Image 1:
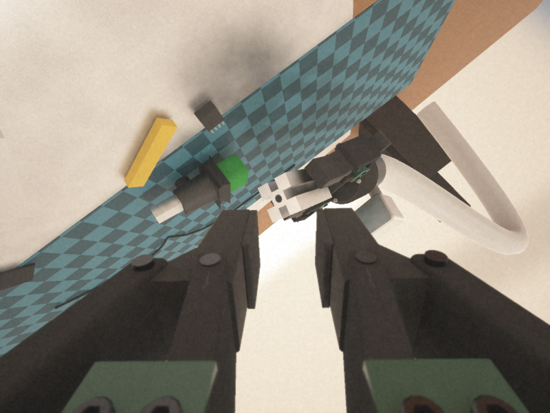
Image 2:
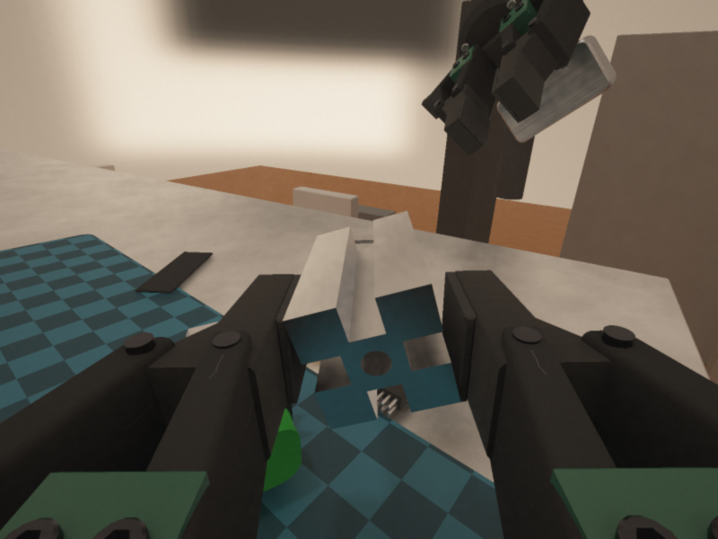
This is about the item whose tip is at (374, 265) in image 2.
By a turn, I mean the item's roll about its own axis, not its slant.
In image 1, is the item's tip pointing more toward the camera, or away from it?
Toward
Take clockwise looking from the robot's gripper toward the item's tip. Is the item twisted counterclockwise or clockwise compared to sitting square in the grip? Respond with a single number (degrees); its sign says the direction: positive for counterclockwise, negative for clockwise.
15
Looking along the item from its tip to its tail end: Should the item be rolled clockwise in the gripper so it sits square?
No
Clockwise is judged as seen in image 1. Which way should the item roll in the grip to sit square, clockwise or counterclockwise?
Counterclockwise
